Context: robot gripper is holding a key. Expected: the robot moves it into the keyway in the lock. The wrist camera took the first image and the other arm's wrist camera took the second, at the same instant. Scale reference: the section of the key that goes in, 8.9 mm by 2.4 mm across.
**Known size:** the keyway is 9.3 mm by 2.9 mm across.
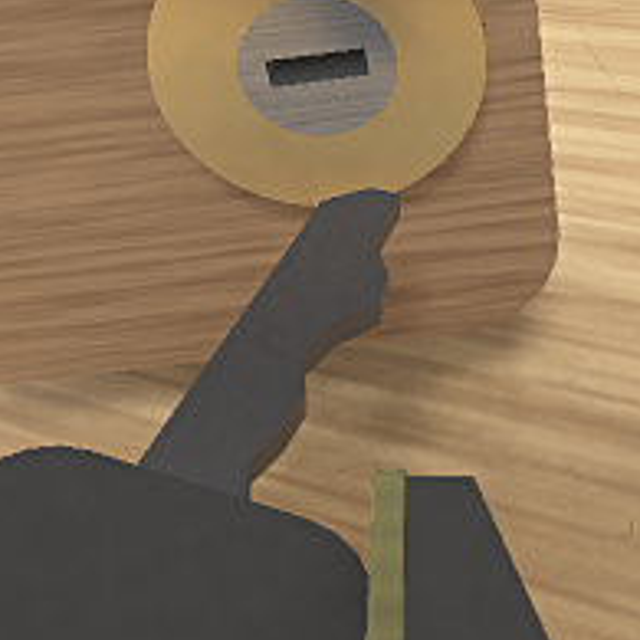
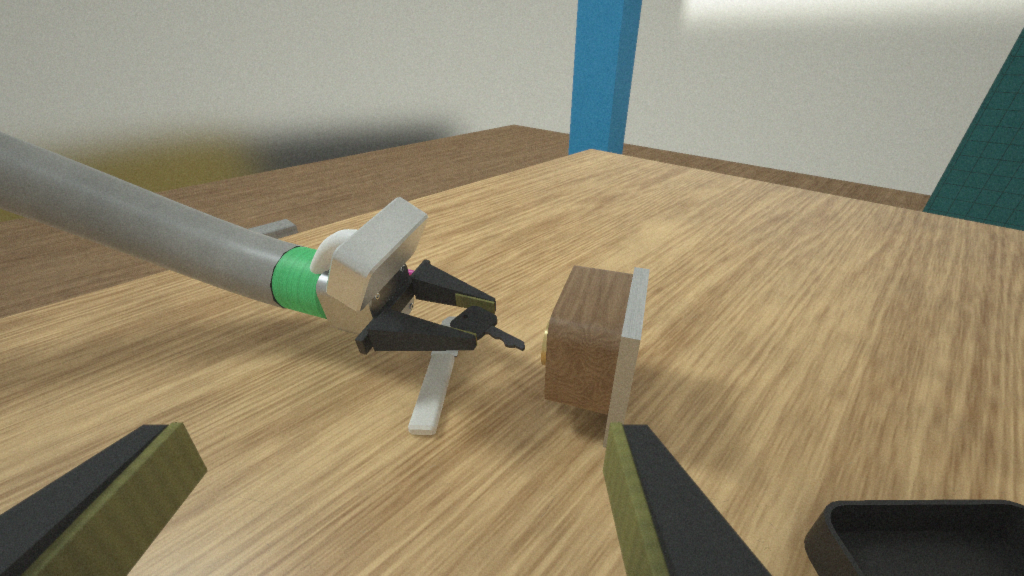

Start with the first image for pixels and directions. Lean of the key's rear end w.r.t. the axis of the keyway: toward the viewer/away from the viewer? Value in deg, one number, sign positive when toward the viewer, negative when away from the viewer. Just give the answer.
-5

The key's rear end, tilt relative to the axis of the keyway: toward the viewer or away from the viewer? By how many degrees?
5 degrees away

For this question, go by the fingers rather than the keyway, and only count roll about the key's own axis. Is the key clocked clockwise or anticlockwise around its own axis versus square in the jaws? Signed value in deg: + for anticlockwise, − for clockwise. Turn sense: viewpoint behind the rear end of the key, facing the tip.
0

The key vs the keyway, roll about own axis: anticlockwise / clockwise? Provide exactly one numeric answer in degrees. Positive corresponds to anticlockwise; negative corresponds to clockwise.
-8

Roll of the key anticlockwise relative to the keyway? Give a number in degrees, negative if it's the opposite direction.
-8

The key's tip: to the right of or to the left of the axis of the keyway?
Right

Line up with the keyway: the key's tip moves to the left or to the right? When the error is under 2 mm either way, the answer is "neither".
Left

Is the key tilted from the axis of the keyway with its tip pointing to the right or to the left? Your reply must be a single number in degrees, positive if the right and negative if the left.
20

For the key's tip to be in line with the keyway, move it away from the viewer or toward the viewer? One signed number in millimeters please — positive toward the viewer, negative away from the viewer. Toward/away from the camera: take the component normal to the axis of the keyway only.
4.4

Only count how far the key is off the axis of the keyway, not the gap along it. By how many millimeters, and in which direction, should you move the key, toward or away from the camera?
4.4 mm toward the camera
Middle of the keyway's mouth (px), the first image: (317, 67)
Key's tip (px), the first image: (385, 201)
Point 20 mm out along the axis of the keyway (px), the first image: (299, 191)
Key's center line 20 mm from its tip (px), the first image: (281, 368)
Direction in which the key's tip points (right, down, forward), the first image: [0.34, -0.52, 0.79]
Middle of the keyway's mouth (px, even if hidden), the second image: (547, 341)
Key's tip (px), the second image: (523, 349)
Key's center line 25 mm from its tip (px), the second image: (495, 333)
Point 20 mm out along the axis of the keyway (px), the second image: (518, 334)
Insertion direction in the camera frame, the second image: [0.94, 0.17, -0.28]
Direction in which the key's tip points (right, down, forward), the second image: [0.77, 0.33, -0.54]
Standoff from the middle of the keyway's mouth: 14.2 mm
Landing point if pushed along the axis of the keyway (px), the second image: (544, 353)
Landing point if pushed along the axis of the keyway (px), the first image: (388, 114)

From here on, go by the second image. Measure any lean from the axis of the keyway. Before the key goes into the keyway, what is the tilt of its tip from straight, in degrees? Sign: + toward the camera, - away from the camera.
+16°
